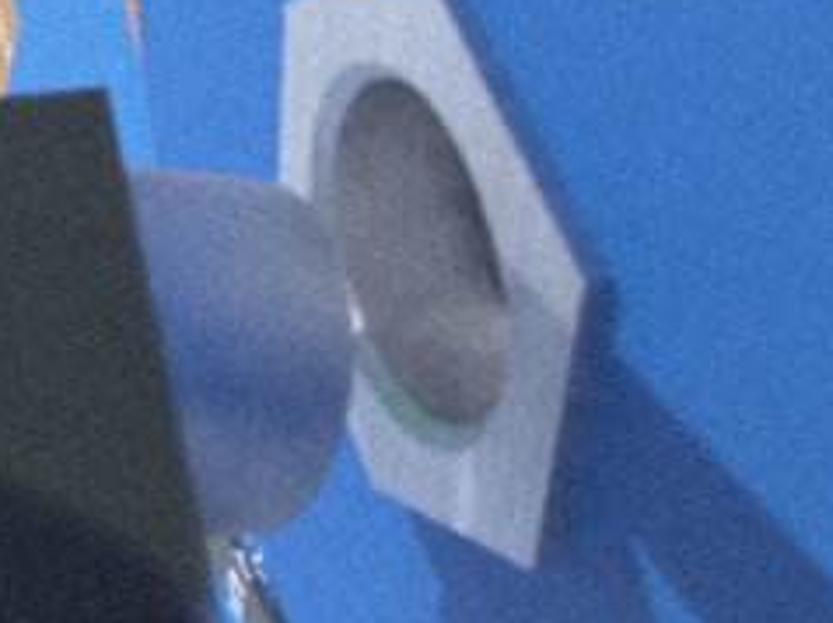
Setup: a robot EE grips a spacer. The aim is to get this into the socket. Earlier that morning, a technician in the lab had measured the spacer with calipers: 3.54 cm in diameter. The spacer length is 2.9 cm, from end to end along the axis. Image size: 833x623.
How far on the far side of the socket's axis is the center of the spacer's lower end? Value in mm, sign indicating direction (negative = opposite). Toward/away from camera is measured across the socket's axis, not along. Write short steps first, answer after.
Leading end at (248, 353), socket at (395, 255)
Gap along the axis ≈ 15.6 mm
Pushed straight in, it lands at (385, 319)
Its miss has a component of 25.6 px to the far side
Scale that way ≈ 4.12 px/mm
Offset = 25.6 / 4.12 = 6.2 mm
Answer: +6.2
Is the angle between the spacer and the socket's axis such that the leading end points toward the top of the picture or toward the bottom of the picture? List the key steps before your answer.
Leading end at (248, 353)
10 mm back along its center line: (162, 349)
If it were straight, that would be at (155, 377)
The difference has a component of 25.3 px toward the top of the picture
At about 10.32 px/mm, that's 25.3 / 10.32 = 2.5 mm
Its back end leans asin(2.5 / 10) = 14° that way, so its leading end points toward the bottom of the picture
Answer: down
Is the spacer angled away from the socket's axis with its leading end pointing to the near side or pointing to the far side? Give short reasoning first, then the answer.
If it were straight, the spacer would be seen about 72° from end-on
It's seen about 57° from end-on
Its back end leans 72 - 57 = 15° to the near side, so its leading end points to the far side
Answer: far side
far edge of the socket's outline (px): (329, 274)
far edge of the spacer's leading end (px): (163, 360)
